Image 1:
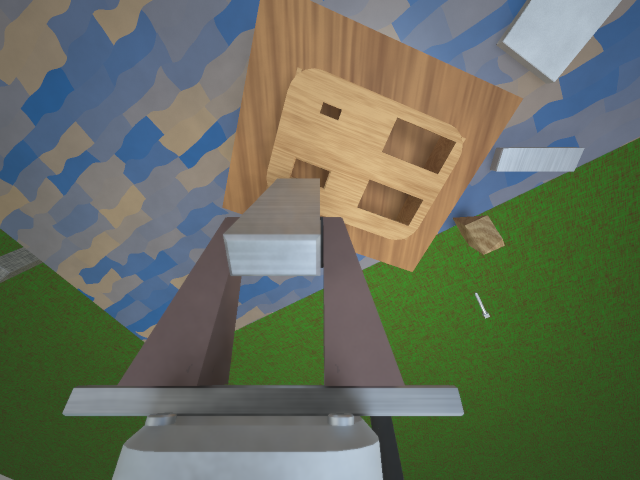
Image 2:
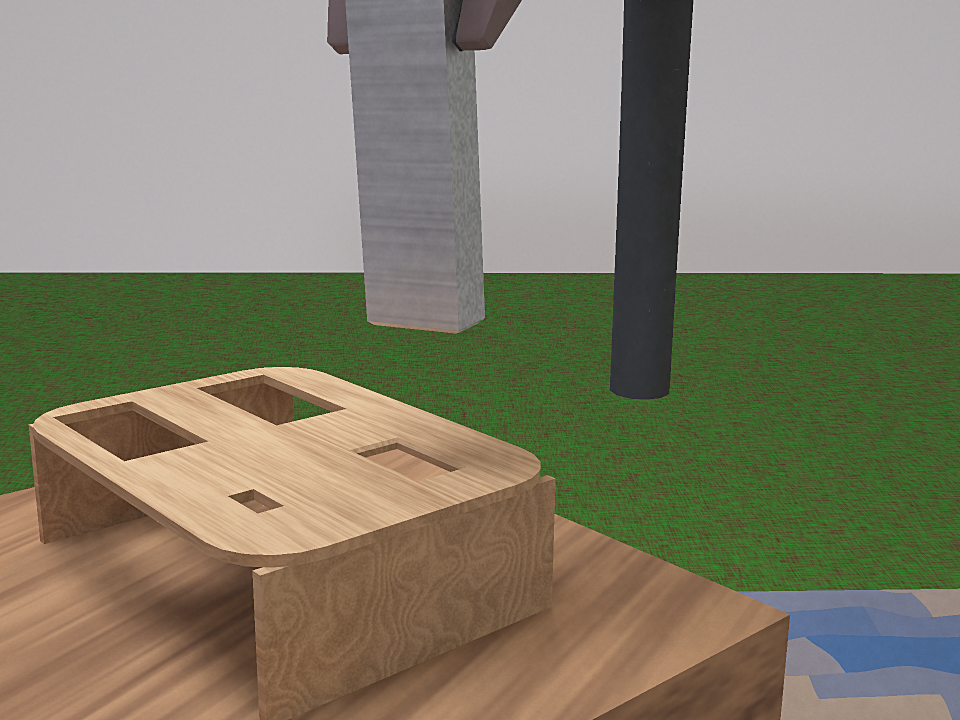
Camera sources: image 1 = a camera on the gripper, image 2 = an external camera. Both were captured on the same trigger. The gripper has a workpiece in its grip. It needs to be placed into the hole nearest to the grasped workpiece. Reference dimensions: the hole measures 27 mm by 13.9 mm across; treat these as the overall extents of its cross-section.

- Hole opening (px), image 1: (309, 174)
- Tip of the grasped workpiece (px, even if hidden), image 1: (299, 188)
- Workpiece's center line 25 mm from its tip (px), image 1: (295, 198)
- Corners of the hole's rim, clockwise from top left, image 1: (295, 158), (329, 171), (323, 188), (290, 176)
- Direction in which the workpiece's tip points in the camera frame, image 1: [0.00, -0.41, 0.91]
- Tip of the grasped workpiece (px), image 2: (426, 324)
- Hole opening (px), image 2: (407, 458)
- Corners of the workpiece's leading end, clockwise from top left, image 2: (374, 325), (397, 315), (478, 323), (457, 333)
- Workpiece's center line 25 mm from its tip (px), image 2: (420, 224)
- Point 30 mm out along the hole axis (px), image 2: (406, 345)
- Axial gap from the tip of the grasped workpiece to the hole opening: 35.3 mm
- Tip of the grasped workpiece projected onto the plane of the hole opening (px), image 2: (426, 458)
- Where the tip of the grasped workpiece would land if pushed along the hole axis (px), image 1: (304, 177)
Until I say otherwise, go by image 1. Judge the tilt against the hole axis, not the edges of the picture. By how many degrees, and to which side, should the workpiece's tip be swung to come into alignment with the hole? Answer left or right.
2 degrees, right
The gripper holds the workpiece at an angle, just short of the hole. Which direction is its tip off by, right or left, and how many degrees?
Left, 2 degrees
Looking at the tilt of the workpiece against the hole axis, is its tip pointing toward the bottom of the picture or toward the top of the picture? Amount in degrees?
2° down
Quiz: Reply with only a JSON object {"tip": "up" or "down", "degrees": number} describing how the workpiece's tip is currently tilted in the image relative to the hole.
{"tip": "down", "degrees": 2}
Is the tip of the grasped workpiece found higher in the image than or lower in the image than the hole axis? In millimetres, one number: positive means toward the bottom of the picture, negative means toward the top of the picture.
2.6
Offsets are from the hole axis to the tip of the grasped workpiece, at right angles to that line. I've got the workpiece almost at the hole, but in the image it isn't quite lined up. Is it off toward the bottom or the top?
bottom
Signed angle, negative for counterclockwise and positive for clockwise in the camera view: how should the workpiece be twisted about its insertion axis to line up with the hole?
20°
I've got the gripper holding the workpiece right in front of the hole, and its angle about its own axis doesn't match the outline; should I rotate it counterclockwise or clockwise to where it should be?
Rotate it 20° clockwise.
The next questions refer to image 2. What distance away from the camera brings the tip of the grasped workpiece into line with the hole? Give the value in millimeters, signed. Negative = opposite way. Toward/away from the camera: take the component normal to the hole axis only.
0.0
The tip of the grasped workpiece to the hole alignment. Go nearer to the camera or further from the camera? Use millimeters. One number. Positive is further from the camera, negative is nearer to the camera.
0.0
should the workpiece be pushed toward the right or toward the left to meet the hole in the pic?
toward the left
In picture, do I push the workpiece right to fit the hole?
No
